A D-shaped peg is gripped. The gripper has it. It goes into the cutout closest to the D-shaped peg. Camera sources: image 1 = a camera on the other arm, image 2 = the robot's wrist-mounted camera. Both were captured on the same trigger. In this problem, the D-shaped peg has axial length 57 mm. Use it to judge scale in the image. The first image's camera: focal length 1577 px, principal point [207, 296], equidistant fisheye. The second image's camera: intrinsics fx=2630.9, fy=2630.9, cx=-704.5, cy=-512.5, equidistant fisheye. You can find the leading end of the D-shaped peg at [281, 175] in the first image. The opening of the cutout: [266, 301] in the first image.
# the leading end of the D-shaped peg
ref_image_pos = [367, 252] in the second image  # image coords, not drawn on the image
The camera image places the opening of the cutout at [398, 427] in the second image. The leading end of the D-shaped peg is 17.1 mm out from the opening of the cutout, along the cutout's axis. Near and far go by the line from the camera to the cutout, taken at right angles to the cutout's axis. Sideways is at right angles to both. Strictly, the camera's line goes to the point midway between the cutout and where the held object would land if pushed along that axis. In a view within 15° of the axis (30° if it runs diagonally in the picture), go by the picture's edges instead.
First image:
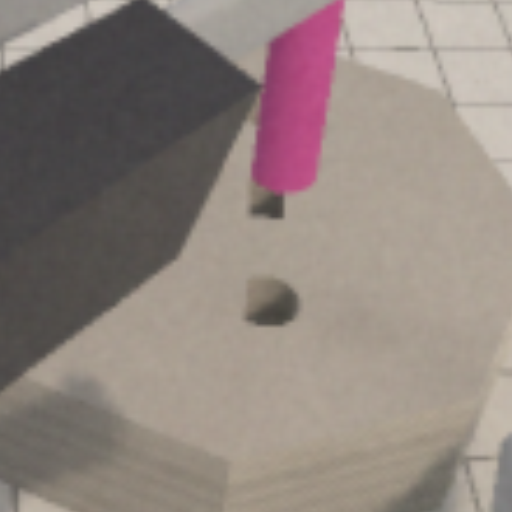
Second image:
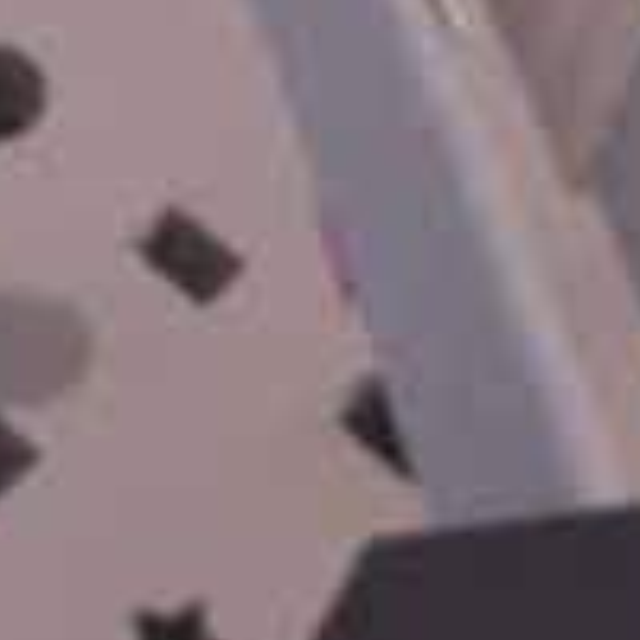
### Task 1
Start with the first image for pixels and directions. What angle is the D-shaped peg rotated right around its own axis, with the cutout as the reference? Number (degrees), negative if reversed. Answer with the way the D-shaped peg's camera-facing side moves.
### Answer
-34.6
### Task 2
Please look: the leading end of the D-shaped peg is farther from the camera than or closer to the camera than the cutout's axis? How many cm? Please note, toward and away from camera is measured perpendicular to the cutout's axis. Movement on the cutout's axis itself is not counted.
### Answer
Farther, 0.56 cm
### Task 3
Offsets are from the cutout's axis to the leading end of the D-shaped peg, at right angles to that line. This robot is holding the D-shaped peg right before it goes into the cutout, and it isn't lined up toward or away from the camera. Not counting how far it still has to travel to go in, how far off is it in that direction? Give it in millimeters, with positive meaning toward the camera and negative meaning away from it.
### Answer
-5.6 mm
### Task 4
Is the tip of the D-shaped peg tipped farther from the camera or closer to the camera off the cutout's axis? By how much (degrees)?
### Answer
Closer, 6.8°
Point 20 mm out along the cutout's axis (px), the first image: [283, 187]
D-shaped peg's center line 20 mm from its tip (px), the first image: [302, 37]
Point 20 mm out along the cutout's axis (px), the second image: [438, 284]
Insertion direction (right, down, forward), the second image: [0.22, 0.72, 0.66]
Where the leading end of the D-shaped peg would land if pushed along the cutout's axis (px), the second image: [339, 376]
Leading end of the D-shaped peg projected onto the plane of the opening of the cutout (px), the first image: [267, 271]
